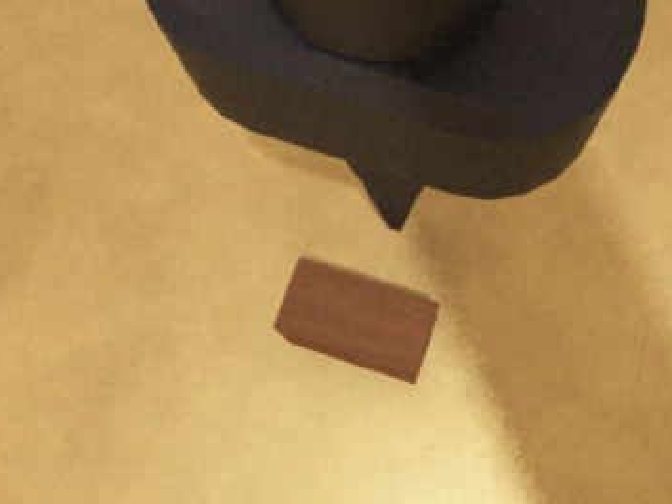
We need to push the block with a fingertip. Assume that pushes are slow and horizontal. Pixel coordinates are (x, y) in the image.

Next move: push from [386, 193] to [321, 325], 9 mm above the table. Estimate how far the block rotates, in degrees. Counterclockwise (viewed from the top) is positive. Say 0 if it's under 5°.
44
